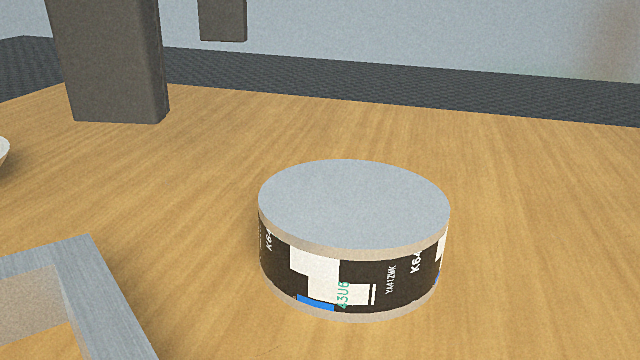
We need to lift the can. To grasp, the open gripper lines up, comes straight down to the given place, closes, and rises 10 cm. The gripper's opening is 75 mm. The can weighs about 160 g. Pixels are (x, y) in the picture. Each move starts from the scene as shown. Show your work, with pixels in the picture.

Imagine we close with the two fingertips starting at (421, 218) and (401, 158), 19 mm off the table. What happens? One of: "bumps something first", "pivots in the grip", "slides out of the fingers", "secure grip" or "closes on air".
Way in: a finger hits the can at (440, 190).
Answer: bumps something first

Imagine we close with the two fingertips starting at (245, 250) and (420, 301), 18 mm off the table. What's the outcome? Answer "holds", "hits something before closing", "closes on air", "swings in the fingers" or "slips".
Way in: clear.
The fingers overlap it by 17 mm from their tips.
They meet a corner or a slope.
That's too steep for friction to hold.
Answer: slips
